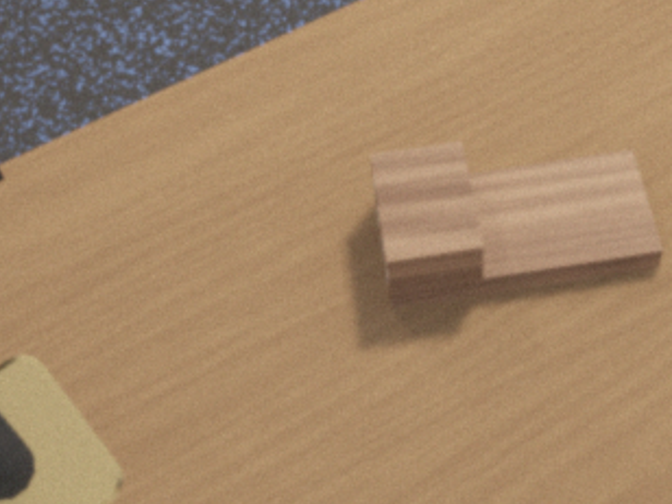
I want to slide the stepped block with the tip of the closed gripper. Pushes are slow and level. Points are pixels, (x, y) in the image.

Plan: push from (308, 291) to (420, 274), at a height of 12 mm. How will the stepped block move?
It slides, and turns counterclockwise by about 15° (seen from above).
